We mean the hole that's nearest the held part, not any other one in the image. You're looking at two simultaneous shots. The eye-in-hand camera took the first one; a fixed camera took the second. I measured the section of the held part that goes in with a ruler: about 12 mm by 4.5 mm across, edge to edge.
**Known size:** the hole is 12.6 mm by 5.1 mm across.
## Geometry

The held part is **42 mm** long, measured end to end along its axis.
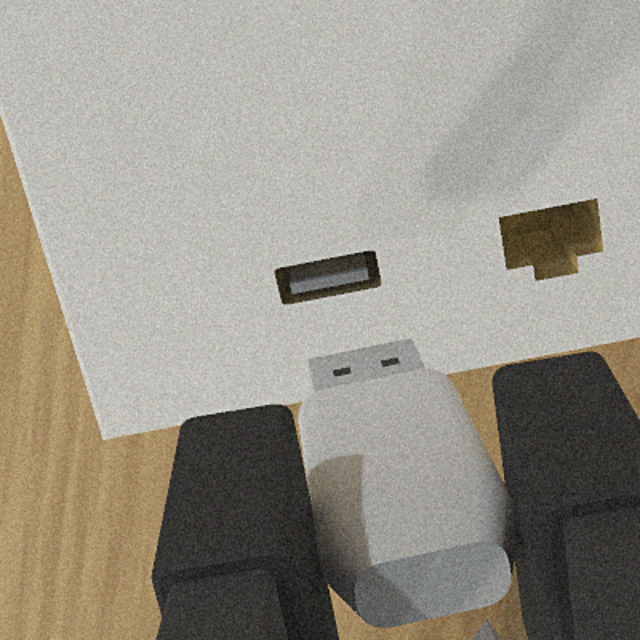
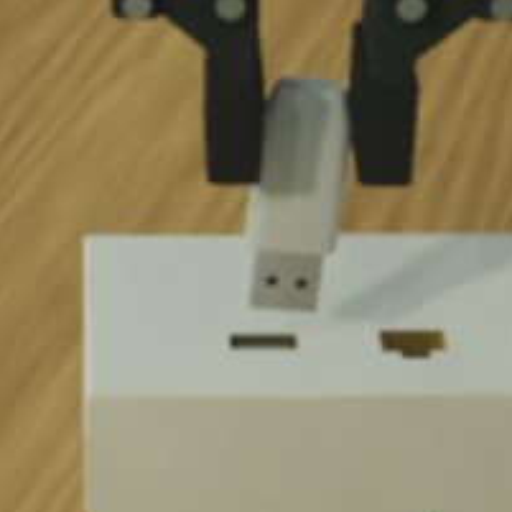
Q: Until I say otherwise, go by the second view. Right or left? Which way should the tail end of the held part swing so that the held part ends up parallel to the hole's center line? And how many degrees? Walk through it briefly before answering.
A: Tip at [282, 305]
30 mm back along its center line: [302, 150]
If it were straight, that would be at [289, 157]
The difference has a component of 12.6 px right
At about 5.79 px/mm, that's 12.6 / 5.79 = 2.2 mm
Its tail end leans asin(2.2 / 30) = 4° that way, so its tip points left
Final answer: Left, 4°
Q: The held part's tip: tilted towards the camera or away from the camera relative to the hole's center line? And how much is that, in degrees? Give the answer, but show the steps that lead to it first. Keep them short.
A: Tip at [282, 305]
30 mm back along its center line: [302, 150]
If it were straight, that would be at [289, 157]
The difference has a component of 8.5 px away from the camera
At about 2.75 px/mm, that's 8.5 / 2.75 = 3.1 mm
Its tail end leans asin(3.1 / 30) = 6° that way, so its tip points towards the camera
Final answer: Towards, 6°
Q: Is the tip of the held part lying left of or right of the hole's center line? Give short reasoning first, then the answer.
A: Tip at [282, 305], hole at [263, 341]
Gap along the axis ≈ 11.8 mm
Pushed straight in, it lands at [279, 360]
Its miss has a component of 16.7 px right
Scale that way ≈ 5.47 px/mm
Offset = 16.7 / 5.47 = 3.1 mm
Final answer: Right
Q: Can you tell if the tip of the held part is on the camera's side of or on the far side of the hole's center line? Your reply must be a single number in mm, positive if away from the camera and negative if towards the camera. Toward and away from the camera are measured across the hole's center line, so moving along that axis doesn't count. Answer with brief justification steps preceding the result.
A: The second view: tip at [282, 305], hole at [263, 341]
The first view: tip at [363, 365], hole at [328, 277]
Let g be the gap along the axis, d the offset away from the second view's camera, and s the offset to the right in the second view
s ≈ 3.0 mm
In the second view it looks 6.6 mm out along the axis: 0.84 g + 0.54 d = 6.6
In the first view it looks 10.2 mm out along the axis: 0.41 g - 0.91 d - 0.03 s = 10.2
Solving: g = 11.7 mm, d = -6.0 mm
Final answer: -6.0
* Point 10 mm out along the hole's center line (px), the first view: [330, 313]
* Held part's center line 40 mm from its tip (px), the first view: [427, 566]
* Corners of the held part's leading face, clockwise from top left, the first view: [307, 358], [411, 337], [417, 373], [314, 394]
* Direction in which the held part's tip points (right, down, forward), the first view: [-0.11, -0.23, 0.97]
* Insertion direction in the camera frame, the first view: [-0.05, -0.34, 0.94]
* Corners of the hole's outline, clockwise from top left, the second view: [228, 334], [296, 334], [298, 348], [230, 349]
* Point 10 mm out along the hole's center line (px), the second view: [265, 295]
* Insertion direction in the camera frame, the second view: [0.00, 0.85, 0.53]
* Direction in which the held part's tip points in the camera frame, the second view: [-0.08, 0.89, 0.45]
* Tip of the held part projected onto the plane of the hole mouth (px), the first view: [357, 319]
